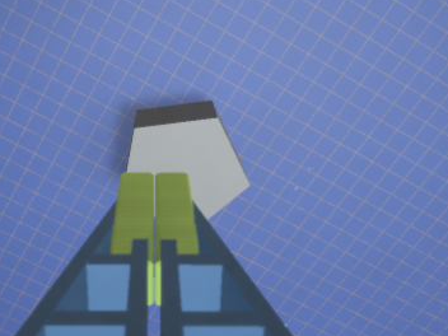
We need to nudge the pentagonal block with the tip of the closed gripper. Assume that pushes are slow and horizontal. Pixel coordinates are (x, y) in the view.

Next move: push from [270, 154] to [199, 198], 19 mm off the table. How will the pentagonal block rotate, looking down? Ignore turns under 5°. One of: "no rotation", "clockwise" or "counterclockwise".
clockwise
